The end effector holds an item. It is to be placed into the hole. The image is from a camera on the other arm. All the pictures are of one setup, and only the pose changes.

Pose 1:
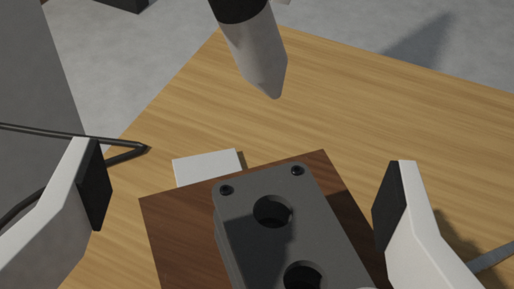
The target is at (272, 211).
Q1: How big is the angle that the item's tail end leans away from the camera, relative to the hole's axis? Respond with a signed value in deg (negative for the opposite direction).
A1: -4
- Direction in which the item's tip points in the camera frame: [0.31, 0.59, 0.74]

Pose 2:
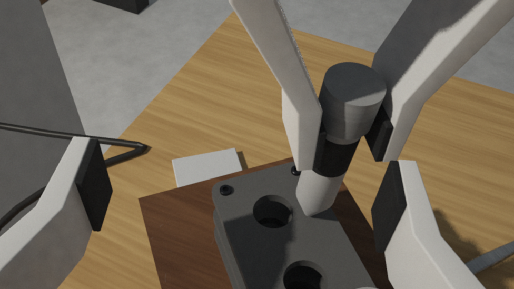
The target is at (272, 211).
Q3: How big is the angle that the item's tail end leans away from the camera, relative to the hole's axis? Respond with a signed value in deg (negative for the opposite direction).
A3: -2
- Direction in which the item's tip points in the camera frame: [-0.08, 0.61, 0.79]
